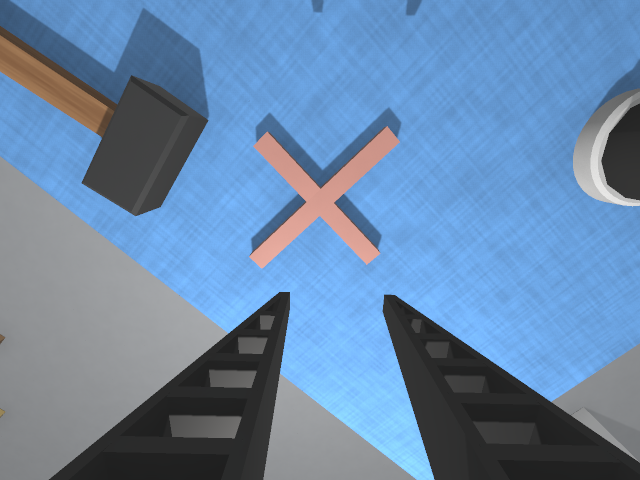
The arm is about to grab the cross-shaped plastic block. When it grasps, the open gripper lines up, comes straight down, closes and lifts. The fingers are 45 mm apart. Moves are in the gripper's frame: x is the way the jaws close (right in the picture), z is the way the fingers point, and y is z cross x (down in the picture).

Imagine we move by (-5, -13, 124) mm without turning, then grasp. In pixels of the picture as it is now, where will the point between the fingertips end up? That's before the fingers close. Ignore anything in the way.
(323, 218)

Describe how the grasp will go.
A finger hits the cross-shaped plastic block on the way in.

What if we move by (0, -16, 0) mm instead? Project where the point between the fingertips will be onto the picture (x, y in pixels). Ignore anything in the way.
(338, 270)

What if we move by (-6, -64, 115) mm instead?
(324, 156)

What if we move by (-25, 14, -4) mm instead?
(284, 330)

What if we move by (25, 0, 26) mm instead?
(379, 280)
